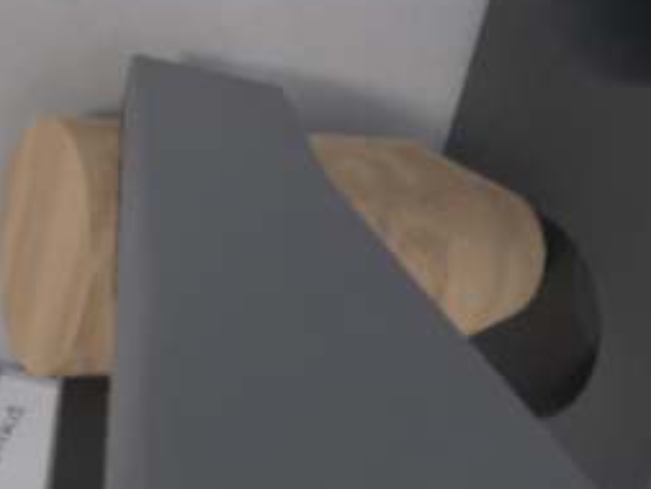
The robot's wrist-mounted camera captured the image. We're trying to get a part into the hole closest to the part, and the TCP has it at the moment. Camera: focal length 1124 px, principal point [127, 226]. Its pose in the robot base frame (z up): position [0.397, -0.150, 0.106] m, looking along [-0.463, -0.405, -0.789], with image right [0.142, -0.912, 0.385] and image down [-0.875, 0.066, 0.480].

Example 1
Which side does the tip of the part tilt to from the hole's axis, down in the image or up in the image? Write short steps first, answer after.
Tip at [494, 253]
50 mm back along its center line: [120, 246]
If it were straight, that would be at [116, 290]
The difference has a component of 42.3 px up in the image
At about 9.76 px/mm, that's 42.3 / 9.76 = 4.3 mm
Its back end leans asin(4.3 / 50) = 5° that way, so its tip points down in the image
Answer: down

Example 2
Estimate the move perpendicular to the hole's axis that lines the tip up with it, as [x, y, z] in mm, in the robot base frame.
[-6.1, 0.0, 4.1]

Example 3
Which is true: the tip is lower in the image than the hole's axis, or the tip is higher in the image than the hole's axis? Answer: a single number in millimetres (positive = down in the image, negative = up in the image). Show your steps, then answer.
Tip at [494, 253], hole at [516, 312]
Gap along the axis ≈ 2.3 mm
Pushed straight in, it lands at [509, 251]
Its miss has a component of 60.7 px up in the image
Scale that way ≈ 8.26 px/mm
Offset = 60.7 / 8.26 = 7.3 mm
Answer: -7.3

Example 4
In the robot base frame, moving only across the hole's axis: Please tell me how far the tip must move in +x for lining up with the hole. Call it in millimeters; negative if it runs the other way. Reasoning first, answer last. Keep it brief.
Move down in the image ≈ 7.3 mm, along [-0.81, 0.00, 0.59]
Move away from the camera ≈ 0.2 mm, along [-0.59, 0.00, -0.81]
x: 7.3 × -0.81 + 0.2 × -0.59 = -6.0 mm
Answer: -6.0

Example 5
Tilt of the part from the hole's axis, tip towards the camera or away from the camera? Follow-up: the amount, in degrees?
2° away

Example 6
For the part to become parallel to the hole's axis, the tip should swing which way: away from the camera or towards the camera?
towards

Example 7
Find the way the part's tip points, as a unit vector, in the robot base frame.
[-0.09, -1.00, 0.02]

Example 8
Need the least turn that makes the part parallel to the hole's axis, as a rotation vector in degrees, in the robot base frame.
[1, 0, 5]

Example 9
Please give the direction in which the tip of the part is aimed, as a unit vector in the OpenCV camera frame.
[0.90, 0.02, 0.43]

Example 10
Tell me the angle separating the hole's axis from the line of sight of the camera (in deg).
48
